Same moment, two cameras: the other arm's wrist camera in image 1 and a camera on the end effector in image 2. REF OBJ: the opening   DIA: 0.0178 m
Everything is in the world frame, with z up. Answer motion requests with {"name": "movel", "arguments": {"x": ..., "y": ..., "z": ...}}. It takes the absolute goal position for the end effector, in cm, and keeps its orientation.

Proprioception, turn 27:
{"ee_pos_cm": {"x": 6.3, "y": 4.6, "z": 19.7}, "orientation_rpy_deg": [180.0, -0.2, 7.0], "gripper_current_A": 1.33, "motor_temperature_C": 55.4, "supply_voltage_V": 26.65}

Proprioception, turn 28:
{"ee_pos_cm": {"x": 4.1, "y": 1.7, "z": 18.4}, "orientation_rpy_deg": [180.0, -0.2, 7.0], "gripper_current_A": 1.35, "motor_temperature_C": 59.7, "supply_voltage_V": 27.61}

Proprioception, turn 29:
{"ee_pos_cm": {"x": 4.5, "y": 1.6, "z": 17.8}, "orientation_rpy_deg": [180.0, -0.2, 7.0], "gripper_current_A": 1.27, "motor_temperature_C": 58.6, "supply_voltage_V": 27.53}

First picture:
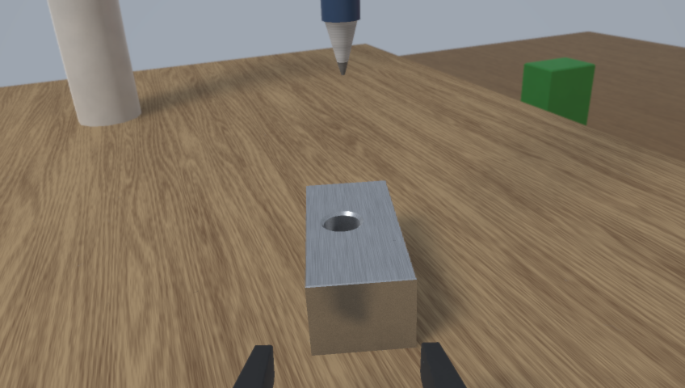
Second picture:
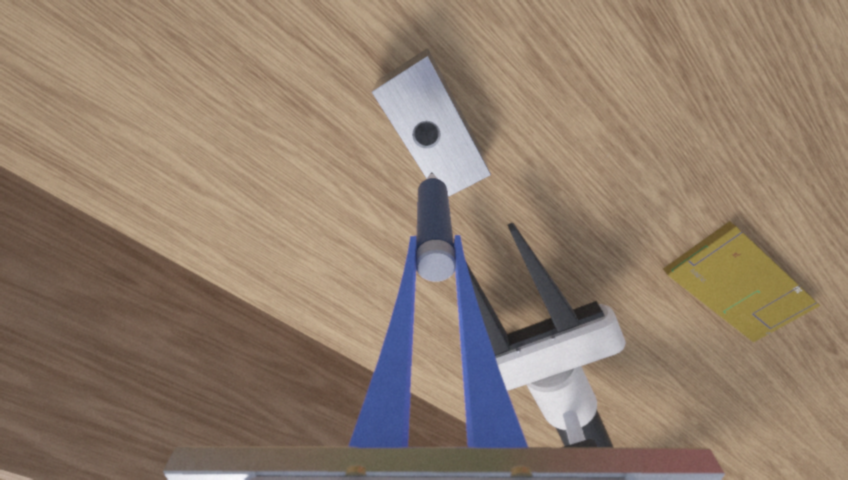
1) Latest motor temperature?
58.6 C
